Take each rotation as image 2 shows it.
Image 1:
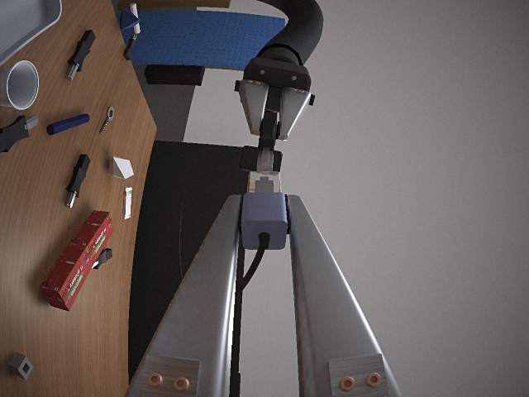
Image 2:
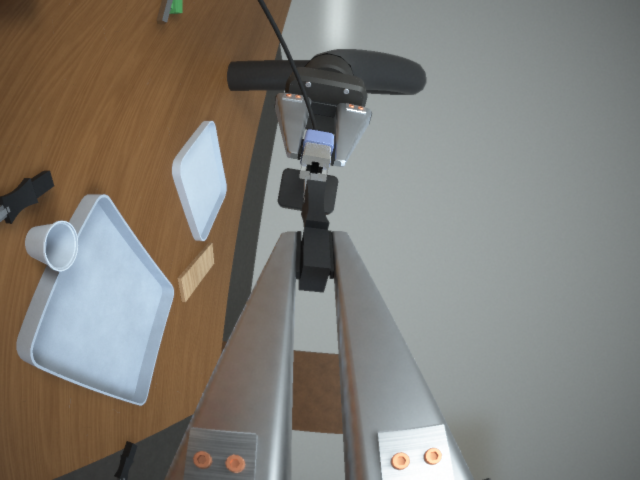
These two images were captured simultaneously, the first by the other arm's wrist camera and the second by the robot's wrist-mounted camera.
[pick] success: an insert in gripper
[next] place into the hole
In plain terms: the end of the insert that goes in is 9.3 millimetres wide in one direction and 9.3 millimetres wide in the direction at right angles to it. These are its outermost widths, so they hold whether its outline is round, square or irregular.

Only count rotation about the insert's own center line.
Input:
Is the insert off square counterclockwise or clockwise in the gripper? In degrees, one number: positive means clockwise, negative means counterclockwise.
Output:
+10
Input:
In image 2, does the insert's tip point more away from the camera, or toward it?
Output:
Away
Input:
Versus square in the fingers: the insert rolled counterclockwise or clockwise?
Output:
Clockwise
